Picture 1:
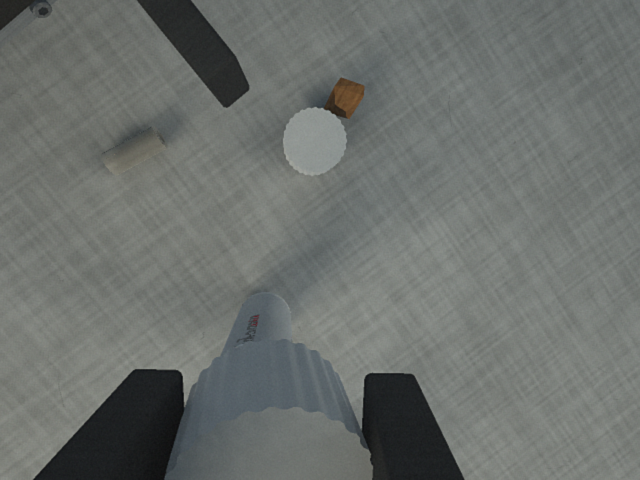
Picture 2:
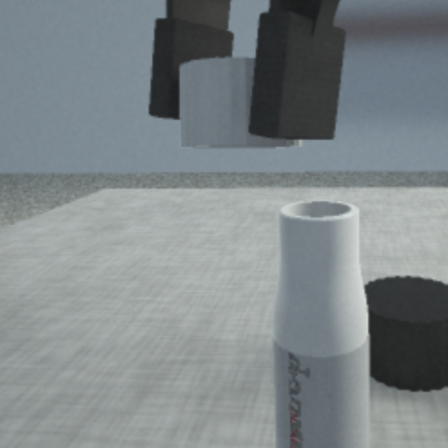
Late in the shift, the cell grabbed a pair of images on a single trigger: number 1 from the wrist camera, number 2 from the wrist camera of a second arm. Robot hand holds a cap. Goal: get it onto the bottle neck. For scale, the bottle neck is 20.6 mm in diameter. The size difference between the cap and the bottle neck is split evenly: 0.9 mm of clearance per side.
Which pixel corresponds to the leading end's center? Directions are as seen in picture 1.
[268, 412]
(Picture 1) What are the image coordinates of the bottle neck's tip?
[241, 452]
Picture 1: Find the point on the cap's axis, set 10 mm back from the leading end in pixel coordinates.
[270, 456]
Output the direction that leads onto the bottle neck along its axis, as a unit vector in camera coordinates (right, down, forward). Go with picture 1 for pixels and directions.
[-0.09, -0.09, 0.99]
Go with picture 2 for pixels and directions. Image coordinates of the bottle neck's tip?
[318, 208]
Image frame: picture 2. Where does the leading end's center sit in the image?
[242, 147]
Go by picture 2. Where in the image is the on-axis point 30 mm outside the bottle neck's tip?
[317, 91]
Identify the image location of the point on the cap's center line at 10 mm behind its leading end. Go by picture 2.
[241, 103]
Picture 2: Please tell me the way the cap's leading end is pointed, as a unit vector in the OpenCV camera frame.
[0.01, 1.00, 0.00]
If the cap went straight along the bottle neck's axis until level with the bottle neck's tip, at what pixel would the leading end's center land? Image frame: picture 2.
[244, 221]
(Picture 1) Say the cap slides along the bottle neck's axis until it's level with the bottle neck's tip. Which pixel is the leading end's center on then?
[271, 367]
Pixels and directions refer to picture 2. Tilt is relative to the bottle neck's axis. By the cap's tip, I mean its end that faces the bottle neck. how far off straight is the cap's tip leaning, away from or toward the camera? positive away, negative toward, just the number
-7°
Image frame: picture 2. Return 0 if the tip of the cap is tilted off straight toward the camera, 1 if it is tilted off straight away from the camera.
0
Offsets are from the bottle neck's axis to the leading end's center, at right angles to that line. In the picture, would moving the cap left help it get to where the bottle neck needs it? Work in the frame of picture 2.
No
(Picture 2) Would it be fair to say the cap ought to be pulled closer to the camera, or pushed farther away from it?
pushed
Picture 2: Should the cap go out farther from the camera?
Yes
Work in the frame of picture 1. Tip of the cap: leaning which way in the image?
Left
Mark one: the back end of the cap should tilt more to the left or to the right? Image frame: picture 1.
left
